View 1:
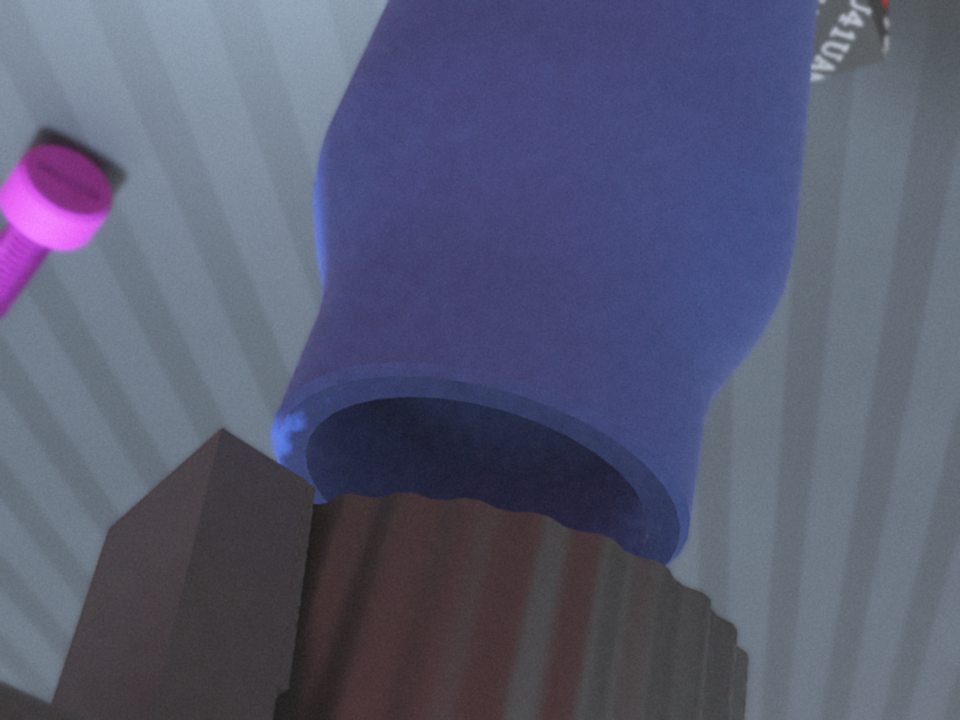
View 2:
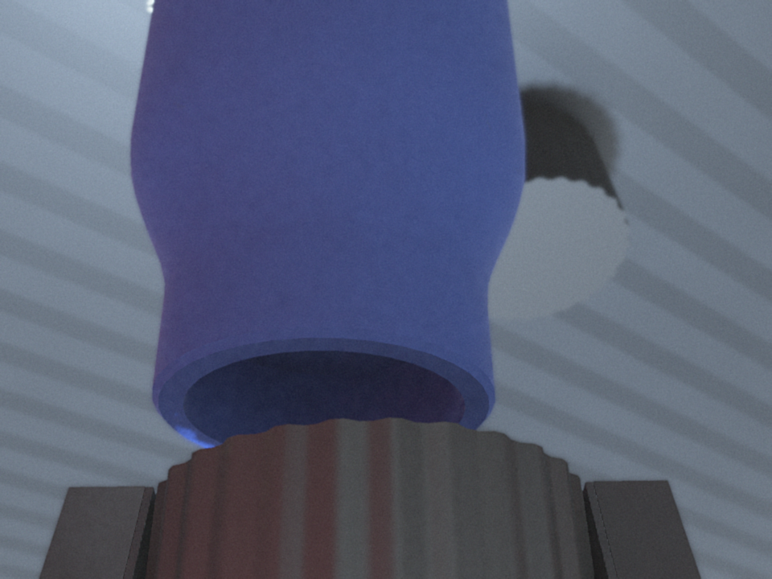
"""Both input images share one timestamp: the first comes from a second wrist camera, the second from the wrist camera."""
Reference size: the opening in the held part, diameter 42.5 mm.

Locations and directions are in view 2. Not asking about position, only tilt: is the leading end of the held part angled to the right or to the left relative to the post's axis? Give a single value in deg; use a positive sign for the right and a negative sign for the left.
0
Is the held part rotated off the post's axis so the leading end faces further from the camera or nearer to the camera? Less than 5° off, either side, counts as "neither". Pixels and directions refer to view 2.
neither
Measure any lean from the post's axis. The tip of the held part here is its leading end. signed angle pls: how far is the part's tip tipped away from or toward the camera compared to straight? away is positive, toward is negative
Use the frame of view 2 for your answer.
+2°
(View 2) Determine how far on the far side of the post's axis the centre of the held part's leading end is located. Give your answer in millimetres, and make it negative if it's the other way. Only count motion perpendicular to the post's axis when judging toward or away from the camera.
0.2
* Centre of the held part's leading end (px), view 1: (483, 634)
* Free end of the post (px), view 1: (473, 501)
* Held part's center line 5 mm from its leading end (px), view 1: (472, 686)
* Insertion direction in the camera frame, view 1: [0.23, -0.78, 0.58]
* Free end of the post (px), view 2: (325, 413)
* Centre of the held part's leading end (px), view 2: (370, 505)
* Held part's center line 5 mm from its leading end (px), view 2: (370, 549)
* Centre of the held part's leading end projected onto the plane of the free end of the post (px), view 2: (369, 414)
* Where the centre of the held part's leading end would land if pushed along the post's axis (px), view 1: (510, 528)
